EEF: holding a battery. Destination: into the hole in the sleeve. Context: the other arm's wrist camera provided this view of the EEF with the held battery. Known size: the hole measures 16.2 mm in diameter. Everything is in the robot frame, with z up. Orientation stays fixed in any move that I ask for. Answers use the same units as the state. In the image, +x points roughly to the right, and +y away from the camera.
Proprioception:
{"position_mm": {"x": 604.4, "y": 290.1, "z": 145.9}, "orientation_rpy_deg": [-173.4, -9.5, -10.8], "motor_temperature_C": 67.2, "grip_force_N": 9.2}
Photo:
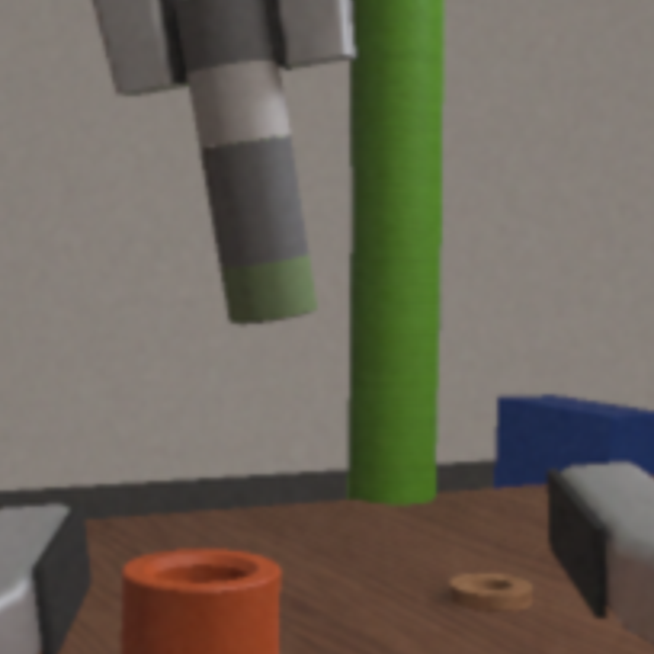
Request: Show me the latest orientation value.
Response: [-173.4, -9.5, -10.8]

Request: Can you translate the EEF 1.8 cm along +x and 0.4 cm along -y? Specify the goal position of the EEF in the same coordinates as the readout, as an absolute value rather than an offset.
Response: {"x": 622.4, "y": 286.1, "z": 145.9}
